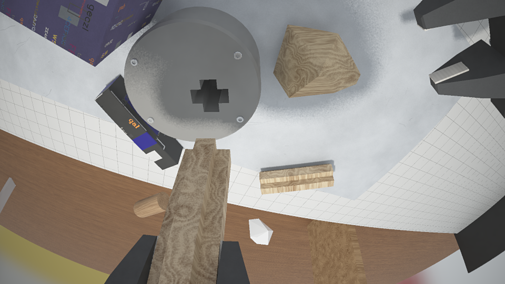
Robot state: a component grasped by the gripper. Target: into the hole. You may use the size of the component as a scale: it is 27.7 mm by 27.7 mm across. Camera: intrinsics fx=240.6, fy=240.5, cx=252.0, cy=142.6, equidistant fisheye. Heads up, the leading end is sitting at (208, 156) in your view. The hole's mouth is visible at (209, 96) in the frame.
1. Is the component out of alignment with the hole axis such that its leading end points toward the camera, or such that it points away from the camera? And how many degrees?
Away, 4 degrees

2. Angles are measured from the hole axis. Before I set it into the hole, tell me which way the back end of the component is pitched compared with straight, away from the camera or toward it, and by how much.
Toward the camera by 4°

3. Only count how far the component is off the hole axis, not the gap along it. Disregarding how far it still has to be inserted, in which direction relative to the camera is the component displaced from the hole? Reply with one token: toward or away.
away

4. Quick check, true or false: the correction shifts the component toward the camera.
True
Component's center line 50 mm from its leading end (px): (194, 225)
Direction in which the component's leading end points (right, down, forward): [0.01, -0.62, 0.79]
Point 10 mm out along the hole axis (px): (207, 103)
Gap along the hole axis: 50.9 mm
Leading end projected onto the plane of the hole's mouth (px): (217, 109)
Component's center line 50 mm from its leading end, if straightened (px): (195, 229)
